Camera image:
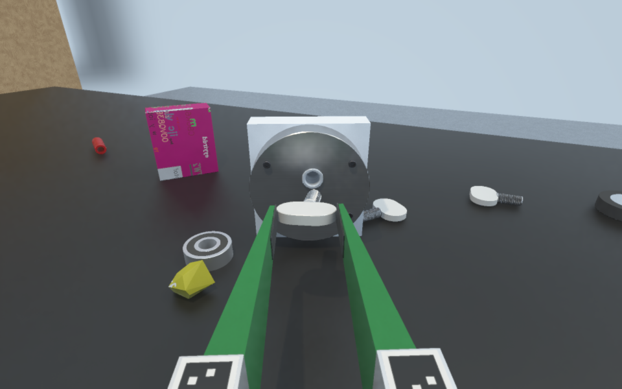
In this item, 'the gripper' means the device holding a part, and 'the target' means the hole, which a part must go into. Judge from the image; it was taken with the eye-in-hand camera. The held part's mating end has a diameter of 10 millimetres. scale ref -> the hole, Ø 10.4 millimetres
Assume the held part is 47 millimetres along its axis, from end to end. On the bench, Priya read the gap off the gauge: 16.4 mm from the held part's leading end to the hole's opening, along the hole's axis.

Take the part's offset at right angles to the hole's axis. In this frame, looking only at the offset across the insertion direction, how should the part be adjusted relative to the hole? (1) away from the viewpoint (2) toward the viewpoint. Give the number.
2

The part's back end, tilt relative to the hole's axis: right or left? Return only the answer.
Left

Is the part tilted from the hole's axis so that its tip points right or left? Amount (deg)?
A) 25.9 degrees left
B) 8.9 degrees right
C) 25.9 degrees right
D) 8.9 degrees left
B

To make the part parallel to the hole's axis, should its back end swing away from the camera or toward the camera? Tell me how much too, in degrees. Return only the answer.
Away, 11.0 degrees

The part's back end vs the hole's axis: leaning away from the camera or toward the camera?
Toward
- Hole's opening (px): (312, 179)
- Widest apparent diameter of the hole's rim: 14 px
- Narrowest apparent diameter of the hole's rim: 13 px
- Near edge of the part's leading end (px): (314, 189)
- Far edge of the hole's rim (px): (313, 185)
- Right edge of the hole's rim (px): (319, 178)
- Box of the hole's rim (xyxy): [305, 172, 319, 185]
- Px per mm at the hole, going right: 1.4
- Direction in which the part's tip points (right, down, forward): [0.14, -0.28, 0.95]
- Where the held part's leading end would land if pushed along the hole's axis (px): (313, 186)
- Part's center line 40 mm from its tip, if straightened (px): (316, 227)
